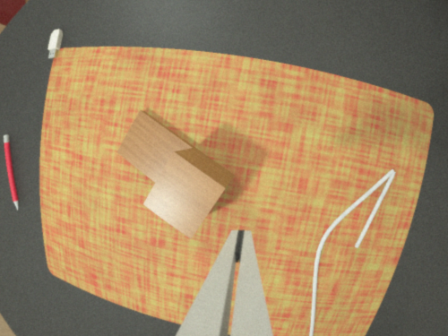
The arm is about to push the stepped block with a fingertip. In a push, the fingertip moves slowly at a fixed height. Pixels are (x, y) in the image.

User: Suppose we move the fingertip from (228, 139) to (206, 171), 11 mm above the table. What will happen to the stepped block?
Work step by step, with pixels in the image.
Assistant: In the image, it goes mostly down.
The center of mass is at (184, 180). Projected to the push's height, it's at (189, 177).
The push's line passes right of the center of mass.
Pushing down, right of the center of mass, turns it clockwise.
Answer: It slides, and turns clockwise by about 25° (seen from above).
